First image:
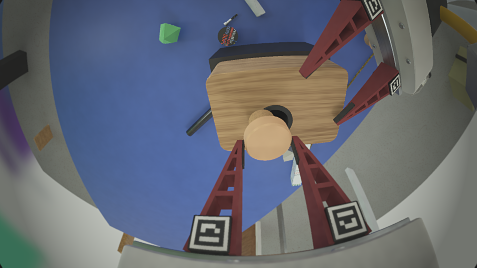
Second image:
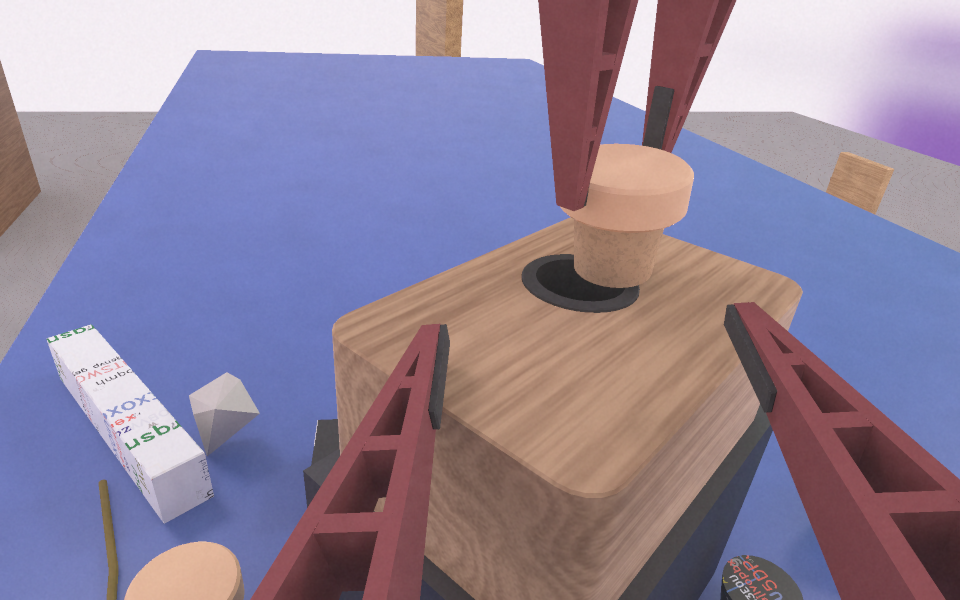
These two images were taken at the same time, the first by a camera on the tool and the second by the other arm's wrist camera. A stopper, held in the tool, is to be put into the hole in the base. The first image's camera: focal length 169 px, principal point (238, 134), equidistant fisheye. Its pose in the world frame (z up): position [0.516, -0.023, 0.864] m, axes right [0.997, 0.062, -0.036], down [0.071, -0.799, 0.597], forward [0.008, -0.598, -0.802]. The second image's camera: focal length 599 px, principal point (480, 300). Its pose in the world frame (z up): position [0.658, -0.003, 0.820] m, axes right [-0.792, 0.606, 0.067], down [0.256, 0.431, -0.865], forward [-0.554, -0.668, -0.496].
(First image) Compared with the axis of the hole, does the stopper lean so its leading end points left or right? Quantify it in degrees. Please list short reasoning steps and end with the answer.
Leading end at (261, 121)
20 mm back along its center line: (266, 135)
If it were straight, that would be at (263, 135)
The difference has a component of 2.8 px right
At about 1.38 px/mm, that's 2.8 / 1.38 = 2.0 mm
Its rear end leans asin(2.0 / 20) = 6° that way, so its leading end points left
Answer: left, 6 degrees

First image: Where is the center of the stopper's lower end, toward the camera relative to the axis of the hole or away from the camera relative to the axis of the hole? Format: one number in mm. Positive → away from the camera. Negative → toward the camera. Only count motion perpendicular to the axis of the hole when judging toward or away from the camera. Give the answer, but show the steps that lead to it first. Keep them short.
The first image: leading end at (261, 121), hole at (274, 122)
The second image: leading end at (612, 267), hole at (580, 278)
Let g be the gap along the axis, d the offset away from the first image's camera, and s the offset to the right in the first image
s ≈ -10.3 mm
In the first image it looks -3.8 mm out along the axis: 0.56 g + 0.83 d + 0.05 s = -3.8
In the second image it looks 4.7 mm out along the axis: 0.89 g + 0.16 d - 0.42 s = 4.7
Solving: g = 1.3 mm, d = -4.8 mm
Answer: -4.8

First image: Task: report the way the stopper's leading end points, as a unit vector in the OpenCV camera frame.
[-0.07, -0.59, 0.80]

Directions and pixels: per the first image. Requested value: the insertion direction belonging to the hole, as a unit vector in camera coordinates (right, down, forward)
[0.04, -0.60, 0.80]

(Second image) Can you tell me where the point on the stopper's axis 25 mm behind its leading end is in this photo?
(623, 182)

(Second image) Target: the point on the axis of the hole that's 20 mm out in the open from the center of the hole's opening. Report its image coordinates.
(592, 209)

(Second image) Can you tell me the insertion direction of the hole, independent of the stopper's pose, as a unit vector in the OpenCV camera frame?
[-0.07, 0.87, 0.50]

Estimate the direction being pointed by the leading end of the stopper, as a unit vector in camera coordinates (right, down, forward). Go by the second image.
[0.01, 0.83, 0.56]

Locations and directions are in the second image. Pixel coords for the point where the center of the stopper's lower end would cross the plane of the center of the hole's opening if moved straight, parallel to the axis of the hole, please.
(611, 271)

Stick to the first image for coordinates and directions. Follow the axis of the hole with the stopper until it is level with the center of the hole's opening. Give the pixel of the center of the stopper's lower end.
(261, 120)

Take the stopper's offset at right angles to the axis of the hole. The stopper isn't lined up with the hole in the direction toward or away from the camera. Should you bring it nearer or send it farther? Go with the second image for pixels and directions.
Nearer
